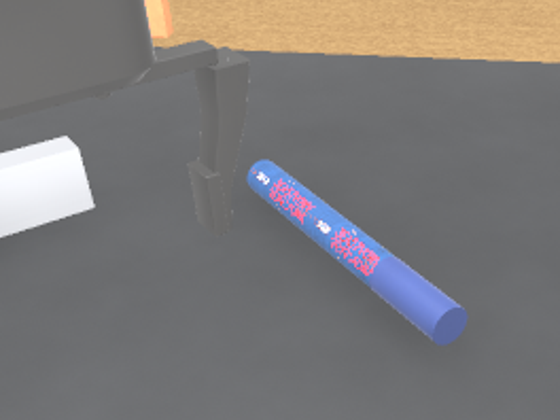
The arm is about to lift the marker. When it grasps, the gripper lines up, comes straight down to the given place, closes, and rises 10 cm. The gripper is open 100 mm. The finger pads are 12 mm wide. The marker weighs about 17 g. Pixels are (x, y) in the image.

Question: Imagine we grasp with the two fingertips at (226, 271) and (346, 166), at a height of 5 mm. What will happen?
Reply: It's held firmly, and lifts cleanly.
